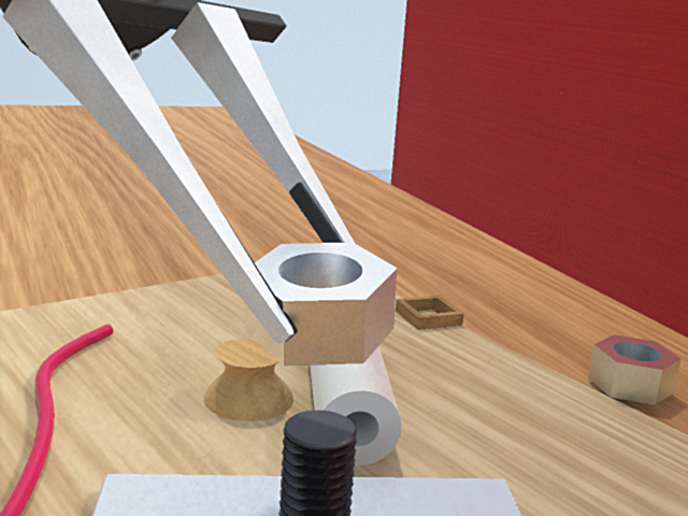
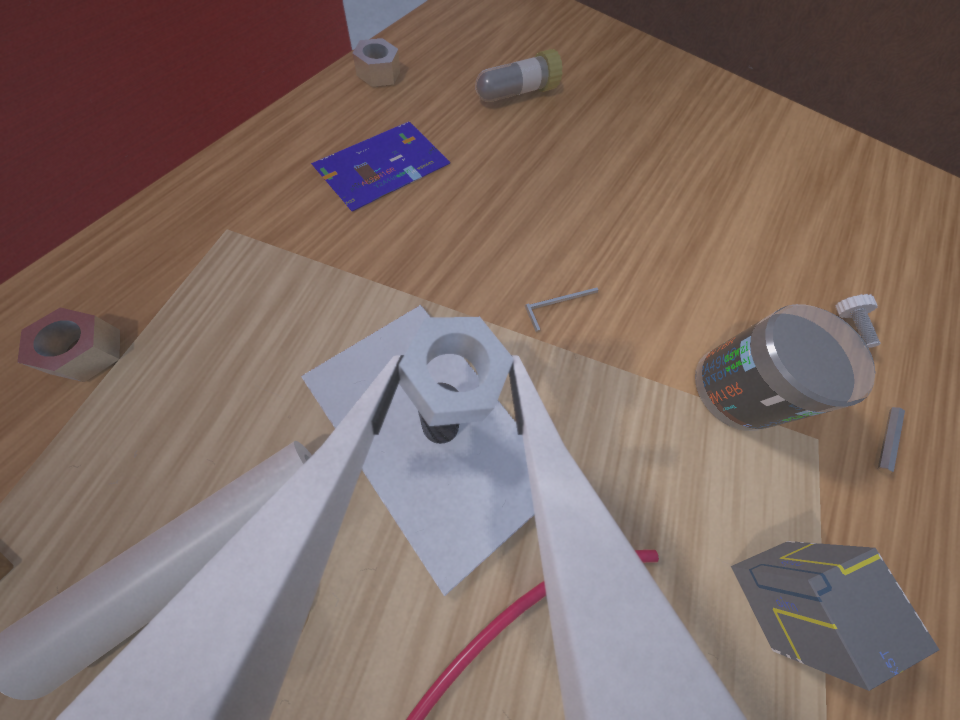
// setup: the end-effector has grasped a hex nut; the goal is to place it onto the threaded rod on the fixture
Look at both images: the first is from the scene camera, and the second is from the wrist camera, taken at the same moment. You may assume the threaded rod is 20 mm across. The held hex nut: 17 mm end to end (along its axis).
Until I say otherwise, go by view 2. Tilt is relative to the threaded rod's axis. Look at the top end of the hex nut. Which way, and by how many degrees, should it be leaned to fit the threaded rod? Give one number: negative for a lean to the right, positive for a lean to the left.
+7°

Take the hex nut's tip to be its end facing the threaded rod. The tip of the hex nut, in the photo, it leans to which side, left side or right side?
left

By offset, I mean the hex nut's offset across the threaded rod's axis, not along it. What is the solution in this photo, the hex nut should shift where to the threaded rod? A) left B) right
A

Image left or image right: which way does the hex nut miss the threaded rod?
Image right

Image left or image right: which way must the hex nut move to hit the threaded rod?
Image left
